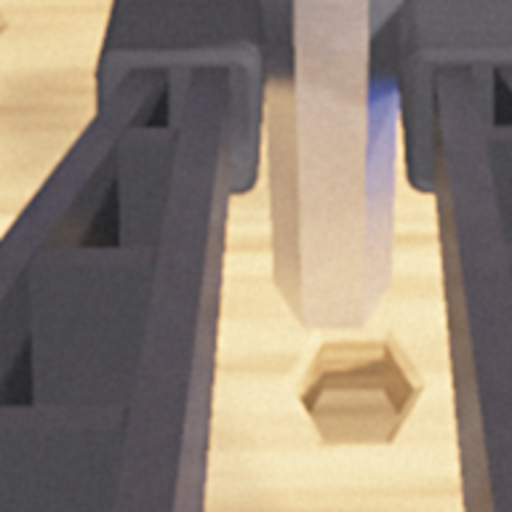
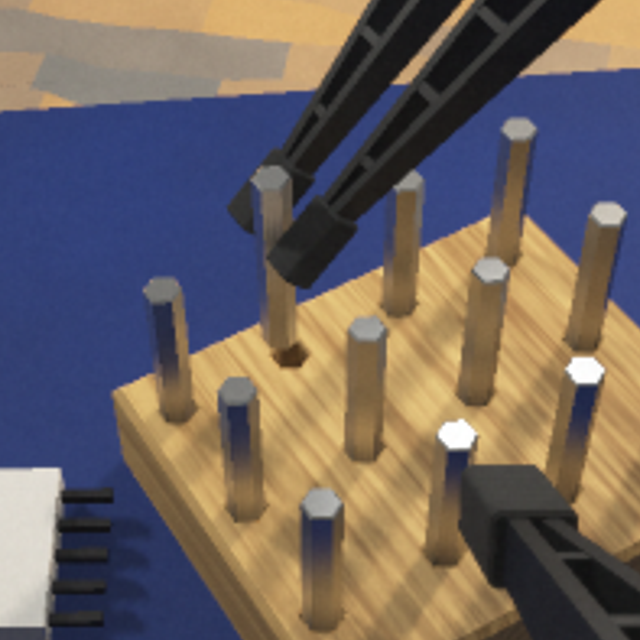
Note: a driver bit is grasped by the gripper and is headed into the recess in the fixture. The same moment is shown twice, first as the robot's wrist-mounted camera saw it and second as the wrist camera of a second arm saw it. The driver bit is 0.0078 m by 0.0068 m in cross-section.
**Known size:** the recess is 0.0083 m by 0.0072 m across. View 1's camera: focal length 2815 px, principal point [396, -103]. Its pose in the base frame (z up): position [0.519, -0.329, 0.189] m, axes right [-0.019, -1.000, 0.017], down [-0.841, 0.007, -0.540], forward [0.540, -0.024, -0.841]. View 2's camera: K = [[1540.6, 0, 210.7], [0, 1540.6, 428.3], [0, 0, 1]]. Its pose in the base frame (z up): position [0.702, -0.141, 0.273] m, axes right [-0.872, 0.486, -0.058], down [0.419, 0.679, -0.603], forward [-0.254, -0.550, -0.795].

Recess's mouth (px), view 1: [353, 385]
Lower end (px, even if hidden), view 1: [332, 284]
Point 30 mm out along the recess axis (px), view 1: [356, 184]
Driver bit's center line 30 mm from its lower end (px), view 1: [331, 53]
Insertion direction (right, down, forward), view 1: [-0.02, 0.54, 0.84]
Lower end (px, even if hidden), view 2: [279, 338]
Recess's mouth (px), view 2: [290, 354]
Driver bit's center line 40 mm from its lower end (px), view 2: [272, 205]
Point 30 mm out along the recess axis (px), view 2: [287, 260]
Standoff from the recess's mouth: 9.0 mm
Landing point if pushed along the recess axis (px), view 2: [280, 364]
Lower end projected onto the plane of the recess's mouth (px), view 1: [332, 340]

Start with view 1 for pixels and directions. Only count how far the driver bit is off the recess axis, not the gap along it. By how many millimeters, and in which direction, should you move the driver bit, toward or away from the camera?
3.3 mm toward the camera

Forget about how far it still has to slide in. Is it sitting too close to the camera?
No

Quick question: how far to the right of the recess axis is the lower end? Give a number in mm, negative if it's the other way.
-1.4

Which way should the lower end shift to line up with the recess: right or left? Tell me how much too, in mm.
Right, 1.4 mm

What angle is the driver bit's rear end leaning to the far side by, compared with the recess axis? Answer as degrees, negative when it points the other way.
1
